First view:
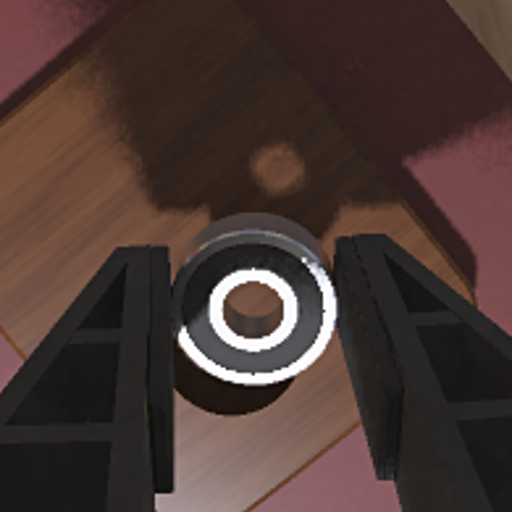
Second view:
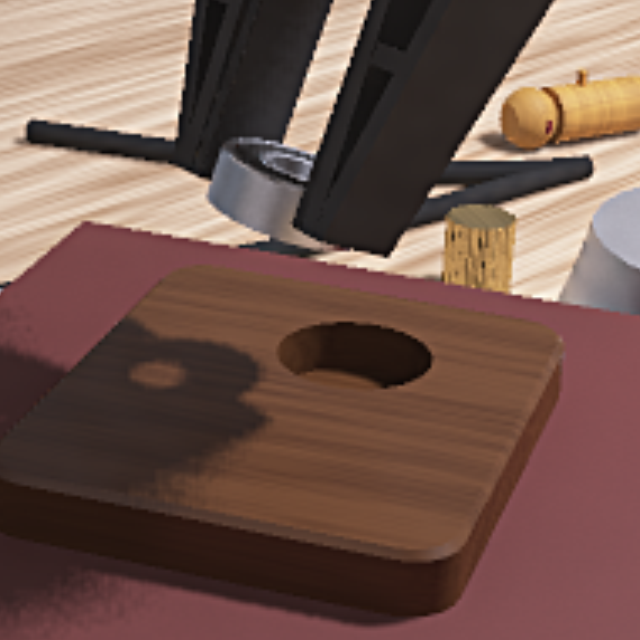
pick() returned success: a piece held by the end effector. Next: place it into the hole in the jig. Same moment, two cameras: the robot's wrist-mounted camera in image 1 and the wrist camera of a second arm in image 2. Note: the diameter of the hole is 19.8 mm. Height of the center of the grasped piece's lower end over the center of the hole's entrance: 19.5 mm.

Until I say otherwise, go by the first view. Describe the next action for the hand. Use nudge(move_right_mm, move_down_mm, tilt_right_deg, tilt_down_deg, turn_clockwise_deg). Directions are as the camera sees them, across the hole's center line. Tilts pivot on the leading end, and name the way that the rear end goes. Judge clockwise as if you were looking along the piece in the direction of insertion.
nudge(-2.7, 10.1, 3, -16, 0)
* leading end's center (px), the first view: (255, 288)
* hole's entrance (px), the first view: (231, 346)
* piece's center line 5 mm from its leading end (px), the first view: (253, 304)
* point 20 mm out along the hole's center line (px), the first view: (232, 372)
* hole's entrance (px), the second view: (354, 354)
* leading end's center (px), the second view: (282, 218)
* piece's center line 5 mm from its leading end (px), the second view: (295, 181)
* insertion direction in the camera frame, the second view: [-0.07, 0.92, 0.38]
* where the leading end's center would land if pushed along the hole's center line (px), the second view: (275, 362)
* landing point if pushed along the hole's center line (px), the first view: (251, 274)

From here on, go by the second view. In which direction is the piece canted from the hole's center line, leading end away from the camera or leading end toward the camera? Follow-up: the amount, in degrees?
toward, 7°

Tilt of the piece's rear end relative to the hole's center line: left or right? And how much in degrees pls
right, 15°
